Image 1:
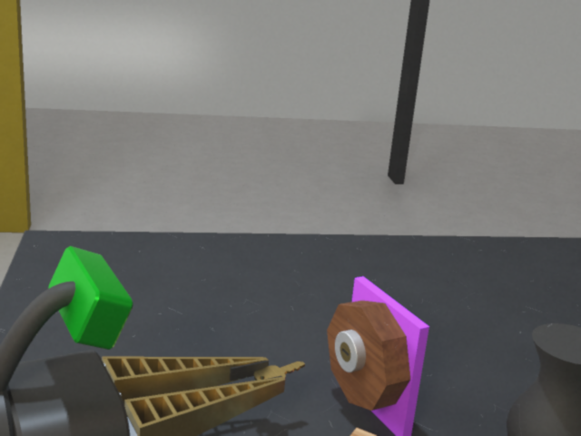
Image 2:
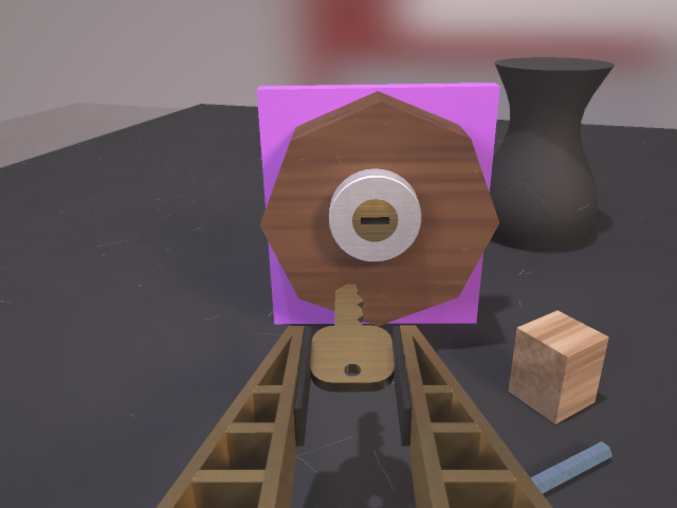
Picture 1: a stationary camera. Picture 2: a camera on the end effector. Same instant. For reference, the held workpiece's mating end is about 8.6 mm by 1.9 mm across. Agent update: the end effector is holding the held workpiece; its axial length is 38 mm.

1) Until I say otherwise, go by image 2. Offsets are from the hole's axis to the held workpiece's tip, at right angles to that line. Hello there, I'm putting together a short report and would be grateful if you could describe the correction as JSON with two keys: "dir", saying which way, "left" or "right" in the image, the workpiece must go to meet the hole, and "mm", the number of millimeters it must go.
{"dir": "right", "mm": 8}
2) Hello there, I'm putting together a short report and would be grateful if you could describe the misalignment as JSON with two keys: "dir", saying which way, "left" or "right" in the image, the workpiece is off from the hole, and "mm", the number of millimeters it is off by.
{"dir": "left", "mm": 8}
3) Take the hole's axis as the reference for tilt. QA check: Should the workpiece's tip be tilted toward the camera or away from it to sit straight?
The tip should be tilted 8° away from the camera.
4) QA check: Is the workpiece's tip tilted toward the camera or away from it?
The tip is tilted 8° toward the camera.
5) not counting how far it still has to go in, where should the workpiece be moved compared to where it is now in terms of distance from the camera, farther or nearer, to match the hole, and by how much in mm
nearer, 8 mm
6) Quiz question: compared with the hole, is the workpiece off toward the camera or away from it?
Away from it
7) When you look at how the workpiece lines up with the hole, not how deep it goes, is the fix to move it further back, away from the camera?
No
